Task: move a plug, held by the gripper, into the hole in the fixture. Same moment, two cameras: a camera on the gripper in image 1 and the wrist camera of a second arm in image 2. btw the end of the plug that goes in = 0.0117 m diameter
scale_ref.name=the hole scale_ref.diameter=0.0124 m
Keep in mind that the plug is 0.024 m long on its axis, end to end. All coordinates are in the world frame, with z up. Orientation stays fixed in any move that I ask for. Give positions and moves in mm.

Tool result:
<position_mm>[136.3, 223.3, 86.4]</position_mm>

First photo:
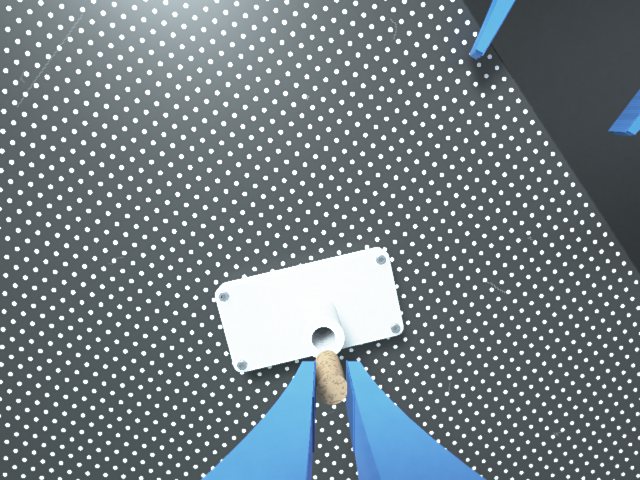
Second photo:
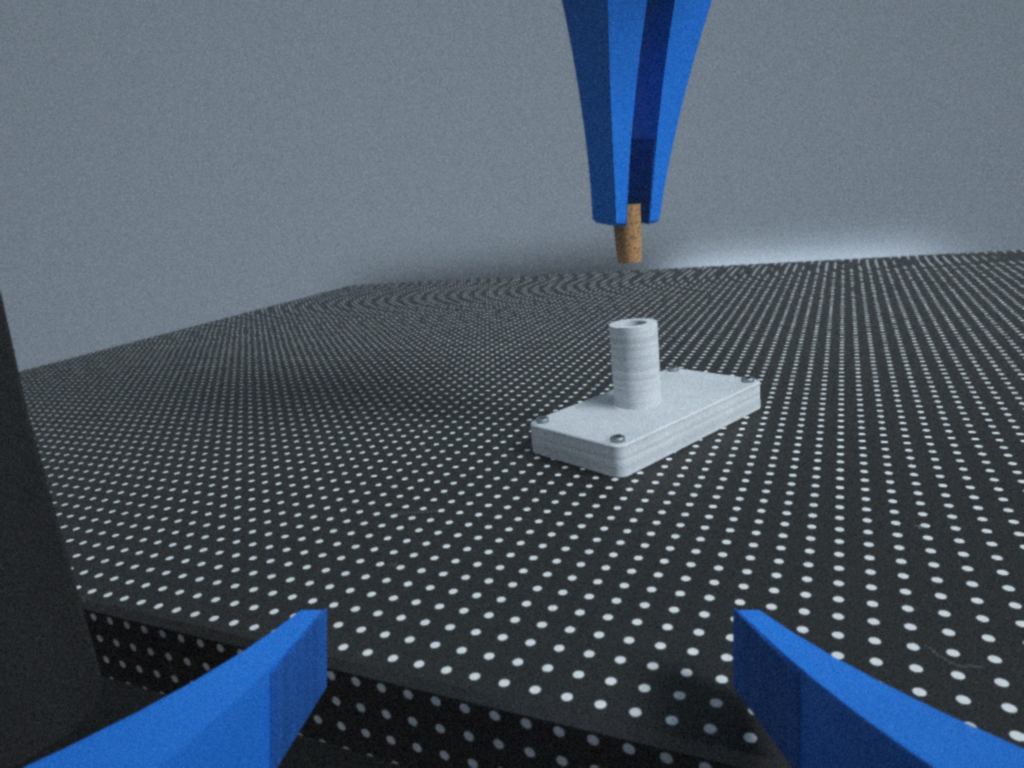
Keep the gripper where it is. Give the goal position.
[136.3, 223.3, 86.4]
